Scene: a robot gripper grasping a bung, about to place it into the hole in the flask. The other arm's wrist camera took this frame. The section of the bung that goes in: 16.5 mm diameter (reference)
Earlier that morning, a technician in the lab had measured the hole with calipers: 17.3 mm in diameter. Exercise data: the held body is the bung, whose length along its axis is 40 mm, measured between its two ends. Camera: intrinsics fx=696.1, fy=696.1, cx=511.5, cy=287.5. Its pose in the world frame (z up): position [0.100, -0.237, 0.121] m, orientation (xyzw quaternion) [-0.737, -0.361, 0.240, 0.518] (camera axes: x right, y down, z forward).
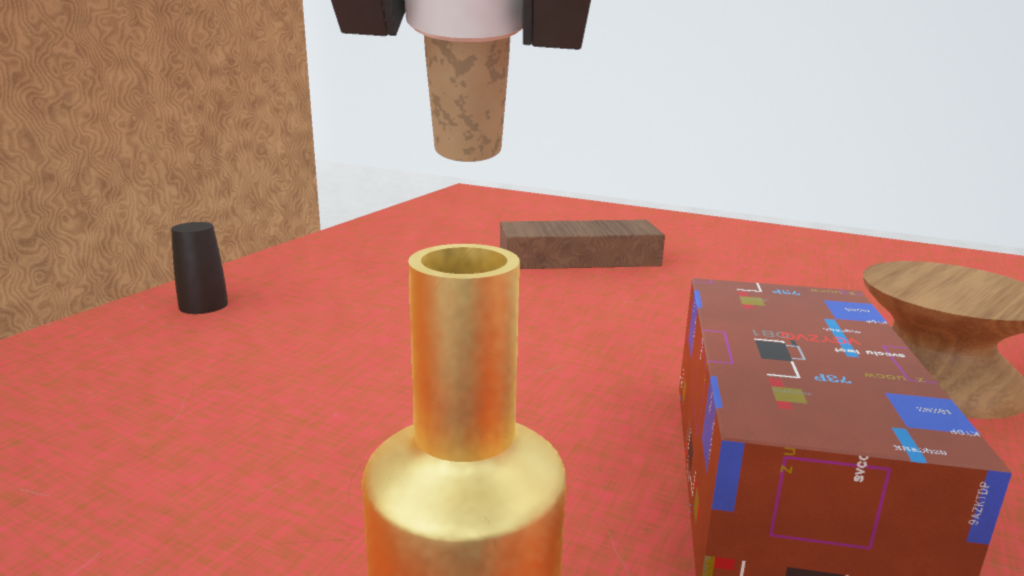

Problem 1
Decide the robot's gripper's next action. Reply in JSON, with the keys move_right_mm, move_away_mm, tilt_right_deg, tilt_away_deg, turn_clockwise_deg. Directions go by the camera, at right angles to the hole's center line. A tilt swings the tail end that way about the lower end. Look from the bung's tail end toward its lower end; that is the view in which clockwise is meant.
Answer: {"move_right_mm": -0.8, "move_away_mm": -16.6, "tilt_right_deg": 0, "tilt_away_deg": 17, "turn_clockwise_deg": 0}

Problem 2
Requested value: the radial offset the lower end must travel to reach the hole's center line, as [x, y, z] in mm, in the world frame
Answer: [13.1, -10.2, 0.0]

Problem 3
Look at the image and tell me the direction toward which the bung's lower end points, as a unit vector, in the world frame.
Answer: [-0.23, 0.17, -0.96]

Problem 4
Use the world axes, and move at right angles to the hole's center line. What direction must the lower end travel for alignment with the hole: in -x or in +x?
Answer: +x

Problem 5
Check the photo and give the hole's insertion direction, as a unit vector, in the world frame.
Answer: [0.00, 0.00, -1.00]
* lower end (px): [468, 146]
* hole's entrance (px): [464, 259]
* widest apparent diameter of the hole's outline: 86 px
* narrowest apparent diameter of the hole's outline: 27 px
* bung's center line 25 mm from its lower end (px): [467, 26]
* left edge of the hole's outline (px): [420, 259]
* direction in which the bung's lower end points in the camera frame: [-0.03, 0.80, 0.60]
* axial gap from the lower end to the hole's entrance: 19.8 mm
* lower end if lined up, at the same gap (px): [463, 160]
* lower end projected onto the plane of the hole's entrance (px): [468, 236]
